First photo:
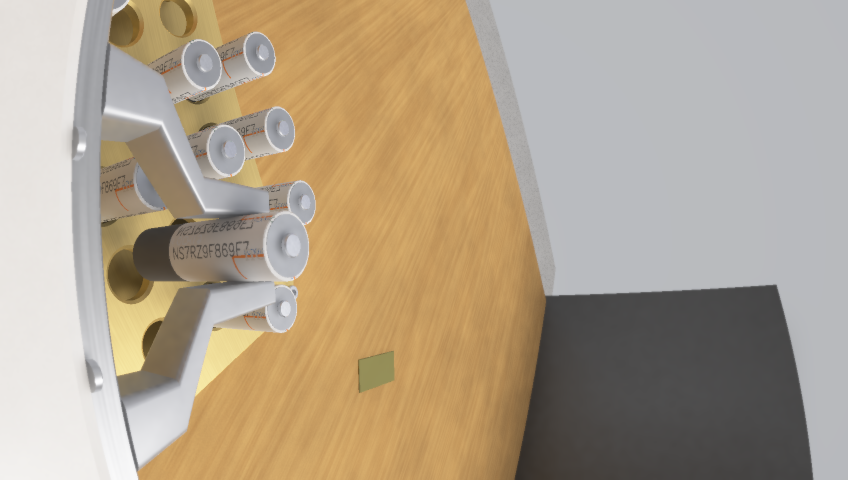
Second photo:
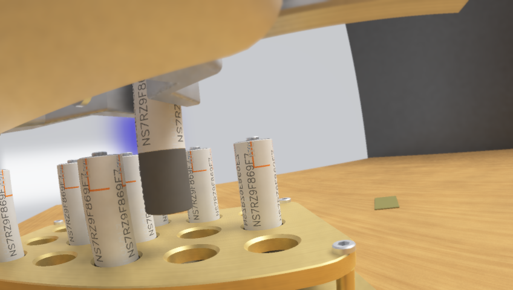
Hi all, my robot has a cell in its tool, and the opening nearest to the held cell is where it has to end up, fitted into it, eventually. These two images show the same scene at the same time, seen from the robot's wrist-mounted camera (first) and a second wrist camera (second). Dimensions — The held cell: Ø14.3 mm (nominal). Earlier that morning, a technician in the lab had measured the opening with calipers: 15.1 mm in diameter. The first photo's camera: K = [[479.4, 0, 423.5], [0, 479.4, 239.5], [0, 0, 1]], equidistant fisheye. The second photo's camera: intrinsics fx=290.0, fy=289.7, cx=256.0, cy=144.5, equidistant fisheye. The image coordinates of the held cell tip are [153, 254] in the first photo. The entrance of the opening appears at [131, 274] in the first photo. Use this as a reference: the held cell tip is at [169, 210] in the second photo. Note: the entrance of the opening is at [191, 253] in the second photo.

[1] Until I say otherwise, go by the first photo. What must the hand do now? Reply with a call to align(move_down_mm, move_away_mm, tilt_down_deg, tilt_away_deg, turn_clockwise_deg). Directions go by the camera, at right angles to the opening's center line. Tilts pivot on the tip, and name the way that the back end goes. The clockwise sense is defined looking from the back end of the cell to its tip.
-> align(5.3, 0.0, 0, 0, 0)
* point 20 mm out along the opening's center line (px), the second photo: [180, 186]
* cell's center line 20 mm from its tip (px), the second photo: [160, 143]
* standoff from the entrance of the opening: 13 mm
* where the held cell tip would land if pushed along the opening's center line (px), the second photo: [176, 252]
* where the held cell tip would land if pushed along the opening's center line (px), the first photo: [130, 256]
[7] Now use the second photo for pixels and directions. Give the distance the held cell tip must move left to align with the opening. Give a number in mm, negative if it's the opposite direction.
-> -4
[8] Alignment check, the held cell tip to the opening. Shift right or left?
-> right
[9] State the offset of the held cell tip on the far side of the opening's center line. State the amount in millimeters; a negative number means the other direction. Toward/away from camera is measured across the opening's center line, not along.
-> 3
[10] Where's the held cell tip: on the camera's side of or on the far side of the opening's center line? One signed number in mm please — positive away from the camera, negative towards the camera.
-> 3
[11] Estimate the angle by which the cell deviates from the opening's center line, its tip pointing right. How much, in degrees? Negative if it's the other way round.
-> 0
